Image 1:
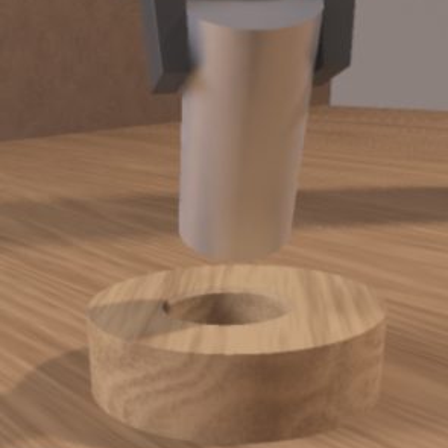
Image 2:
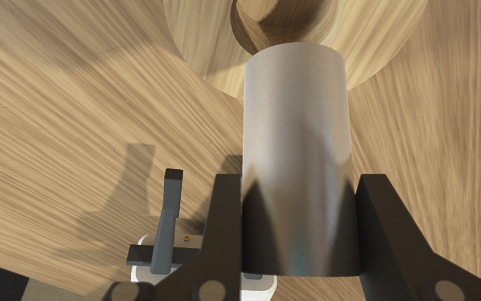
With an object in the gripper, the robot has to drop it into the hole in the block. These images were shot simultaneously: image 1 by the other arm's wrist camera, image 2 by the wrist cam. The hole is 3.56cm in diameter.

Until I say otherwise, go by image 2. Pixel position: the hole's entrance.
(286, 17)
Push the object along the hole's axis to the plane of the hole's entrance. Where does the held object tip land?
(288, 28)
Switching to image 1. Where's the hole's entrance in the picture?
(227, 304)
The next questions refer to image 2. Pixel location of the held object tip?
(293, 71)
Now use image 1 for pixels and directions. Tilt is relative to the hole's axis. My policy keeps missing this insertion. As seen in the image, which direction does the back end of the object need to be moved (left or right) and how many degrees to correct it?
Left, 4 degrees
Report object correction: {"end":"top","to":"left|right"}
{"end":"top","to":"left"}
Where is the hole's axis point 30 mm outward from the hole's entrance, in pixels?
(228, 201)
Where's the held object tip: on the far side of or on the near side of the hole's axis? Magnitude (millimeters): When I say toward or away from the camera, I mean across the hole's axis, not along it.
Near side, 3.9 mm
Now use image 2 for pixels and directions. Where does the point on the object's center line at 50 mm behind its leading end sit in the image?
(297, 235)
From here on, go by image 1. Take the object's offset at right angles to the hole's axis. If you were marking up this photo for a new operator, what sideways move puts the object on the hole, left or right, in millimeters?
Left, 1.7 mm
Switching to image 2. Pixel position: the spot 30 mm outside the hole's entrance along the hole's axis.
(294, 74)
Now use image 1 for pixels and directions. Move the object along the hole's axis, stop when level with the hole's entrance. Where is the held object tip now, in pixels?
(233, 308)
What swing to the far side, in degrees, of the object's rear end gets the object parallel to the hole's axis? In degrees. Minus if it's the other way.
21
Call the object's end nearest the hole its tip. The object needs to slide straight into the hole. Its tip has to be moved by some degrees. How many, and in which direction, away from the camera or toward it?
21 degrees, toward the camera.
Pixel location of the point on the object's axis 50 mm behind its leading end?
(250, 45)
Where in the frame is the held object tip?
(234, 228)
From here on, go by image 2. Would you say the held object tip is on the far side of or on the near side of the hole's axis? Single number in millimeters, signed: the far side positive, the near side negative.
4.3
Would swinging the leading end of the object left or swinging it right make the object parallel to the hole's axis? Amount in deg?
Left, 5°
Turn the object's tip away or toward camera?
away
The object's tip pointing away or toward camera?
toward
